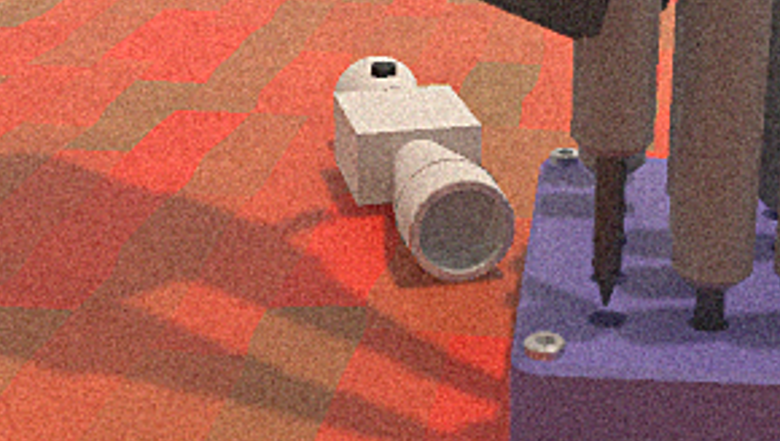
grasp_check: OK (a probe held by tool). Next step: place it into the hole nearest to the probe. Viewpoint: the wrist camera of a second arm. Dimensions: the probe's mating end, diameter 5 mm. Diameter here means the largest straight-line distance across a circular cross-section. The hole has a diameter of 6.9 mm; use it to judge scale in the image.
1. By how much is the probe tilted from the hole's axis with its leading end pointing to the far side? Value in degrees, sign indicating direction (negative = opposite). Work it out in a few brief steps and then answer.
If it were straight, the probe would be seen about 65° from end-on
It's seen about 65° from end-on
Its tail end leans 65 - 65 = 0°
So: 0

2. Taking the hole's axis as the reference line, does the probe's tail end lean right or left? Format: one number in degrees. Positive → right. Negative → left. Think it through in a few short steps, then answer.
Leading end at (605, 306)
50 mm back along its center line: (617, 17)
If it were straight, that would be at (617, 17)
The difference has a component of 0.4 px right
At about 6.35 px/mm, that's 0.4 / 6.35 = 0.1 mm
Its tail end leans asin(0.1 / 50) = 0° that way
So: 0
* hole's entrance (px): (607, 319)
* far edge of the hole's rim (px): (608, 310)
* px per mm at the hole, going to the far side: 2.6
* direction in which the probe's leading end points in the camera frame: [-0.03, 0.95, 0.31]
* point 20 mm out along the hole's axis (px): (612, 209)
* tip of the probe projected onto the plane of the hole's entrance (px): (604, 321)
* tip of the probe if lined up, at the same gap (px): (608, 304)
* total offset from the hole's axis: 0.9 mm
